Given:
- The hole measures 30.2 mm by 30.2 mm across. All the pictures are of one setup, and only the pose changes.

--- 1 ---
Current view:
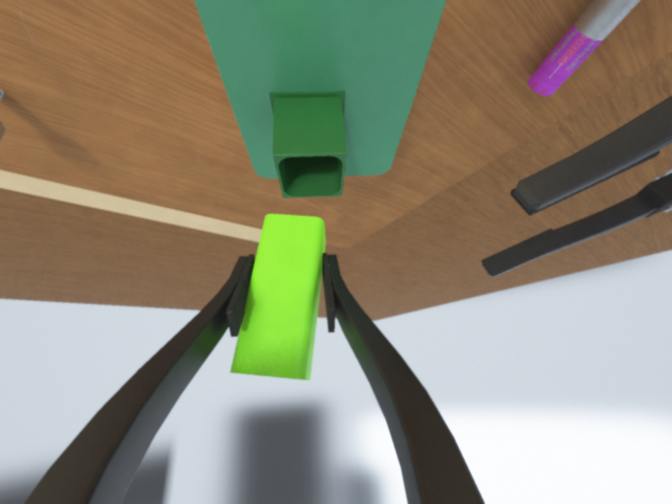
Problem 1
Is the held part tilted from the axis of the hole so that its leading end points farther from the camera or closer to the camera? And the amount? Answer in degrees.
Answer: 2 degrees farther

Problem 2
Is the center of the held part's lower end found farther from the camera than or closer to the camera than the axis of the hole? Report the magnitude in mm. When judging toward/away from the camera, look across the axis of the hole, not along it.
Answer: 4.1 mm closer
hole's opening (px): (311, 178)
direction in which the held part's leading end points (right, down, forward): [0.09, -0.90, 0.42]

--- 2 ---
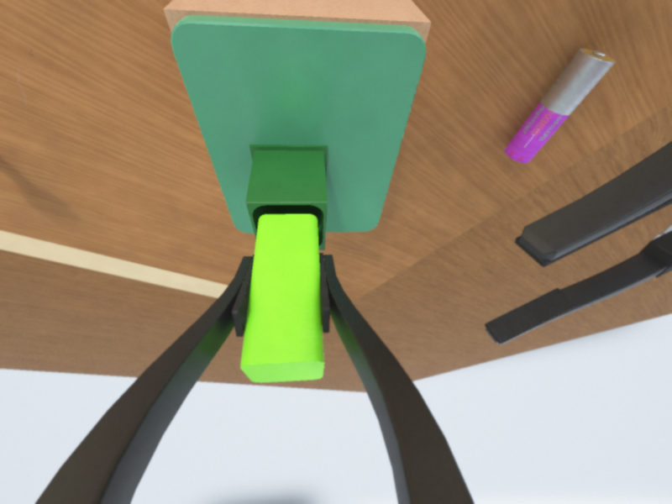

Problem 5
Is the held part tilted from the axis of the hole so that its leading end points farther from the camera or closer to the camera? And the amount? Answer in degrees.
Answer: 0 degrees

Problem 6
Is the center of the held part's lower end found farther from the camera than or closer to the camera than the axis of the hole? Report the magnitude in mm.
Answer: 0.0 mm
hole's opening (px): (289, 229)
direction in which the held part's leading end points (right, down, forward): [-0.06, -0.81, 0.58]

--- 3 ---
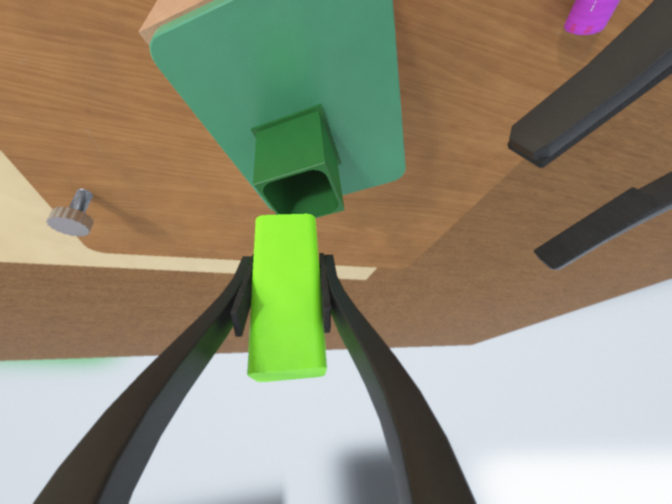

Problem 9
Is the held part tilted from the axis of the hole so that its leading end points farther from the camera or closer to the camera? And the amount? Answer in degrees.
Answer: 0 degrees

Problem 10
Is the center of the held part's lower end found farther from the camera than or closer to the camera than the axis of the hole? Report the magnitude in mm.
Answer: 2.2 mm farther
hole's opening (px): (302, 198)
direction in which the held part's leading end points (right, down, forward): [-0.09, -0.86, 0.50]

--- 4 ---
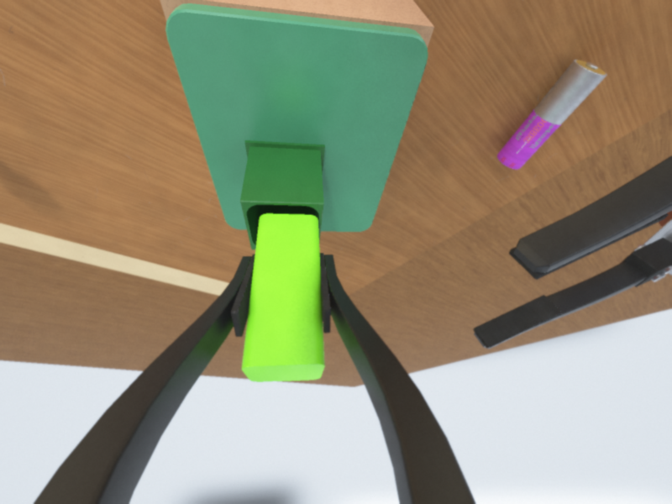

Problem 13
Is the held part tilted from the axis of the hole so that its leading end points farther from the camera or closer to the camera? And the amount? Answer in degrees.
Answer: 0 degrees

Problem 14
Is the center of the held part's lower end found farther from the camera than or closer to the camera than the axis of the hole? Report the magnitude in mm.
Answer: 0.5 mm farther
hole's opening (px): (284, 229)
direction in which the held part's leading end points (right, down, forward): [-0.06, -0.83, 0.56]

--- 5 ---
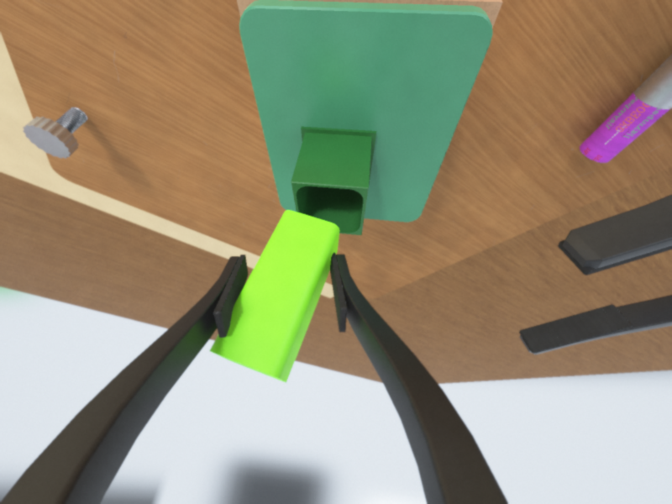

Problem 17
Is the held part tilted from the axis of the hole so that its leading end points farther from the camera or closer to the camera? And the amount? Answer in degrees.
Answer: 5 degrees closer

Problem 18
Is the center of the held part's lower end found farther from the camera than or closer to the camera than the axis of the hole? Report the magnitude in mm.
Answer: 0.0 mm
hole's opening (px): (329, 211)
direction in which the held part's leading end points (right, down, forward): [0.33, -0.82, 0.46]

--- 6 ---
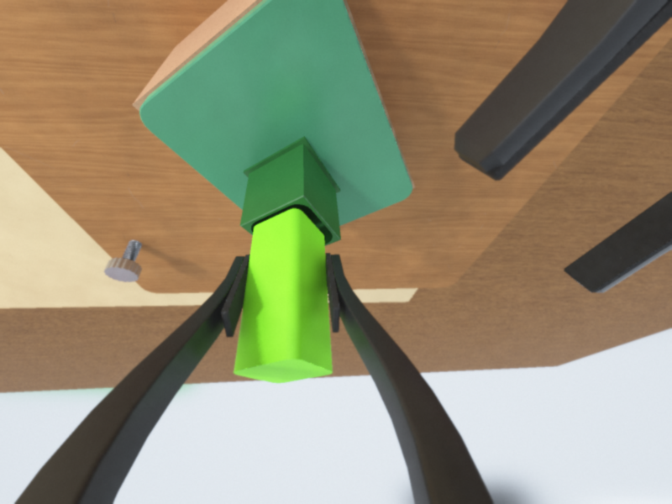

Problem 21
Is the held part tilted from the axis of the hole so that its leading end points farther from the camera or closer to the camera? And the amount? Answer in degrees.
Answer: 0 degrees

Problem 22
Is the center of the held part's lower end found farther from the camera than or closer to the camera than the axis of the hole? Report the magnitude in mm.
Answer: 1.7 mm closer
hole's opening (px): (293, 233)
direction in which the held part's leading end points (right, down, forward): [-0.06, -0.81, 0.58]

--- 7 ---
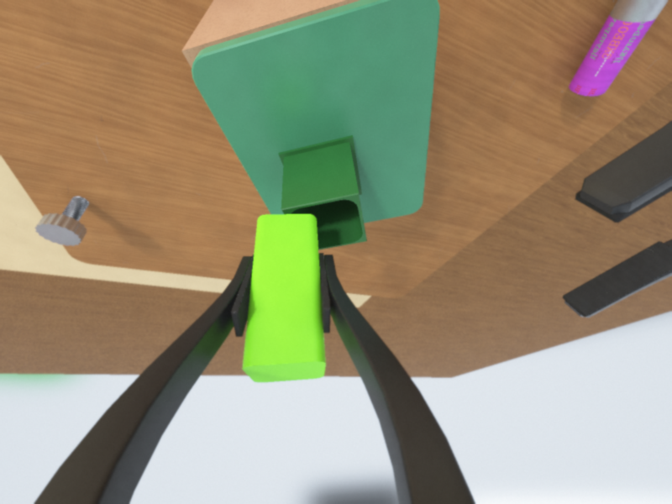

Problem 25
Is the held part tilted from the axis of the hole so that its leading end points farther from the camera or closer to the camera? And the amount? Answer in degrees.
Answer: 0 degrees

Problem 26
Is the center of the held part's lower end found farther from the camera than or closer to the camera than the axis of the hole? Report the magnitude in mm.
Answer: 0.1 mm closer
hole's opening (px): (328, 227)
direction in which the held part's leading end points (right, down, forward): [-0.08, -0.82, 0.57]

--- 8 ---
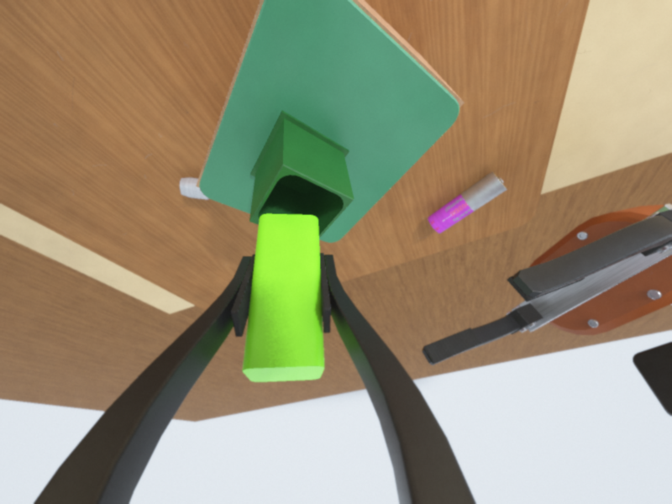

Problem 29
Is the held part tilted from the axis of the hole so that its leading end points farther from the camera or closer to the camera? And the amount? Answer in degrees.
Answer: 6 degrees closer

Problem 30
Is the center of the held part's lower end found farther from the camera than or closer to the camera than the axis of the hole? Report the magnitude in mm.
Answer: 9.6 mm farther
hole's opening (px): (300, 211)
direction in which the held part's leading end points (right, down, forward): [-0.06, -0.84, 0.54]
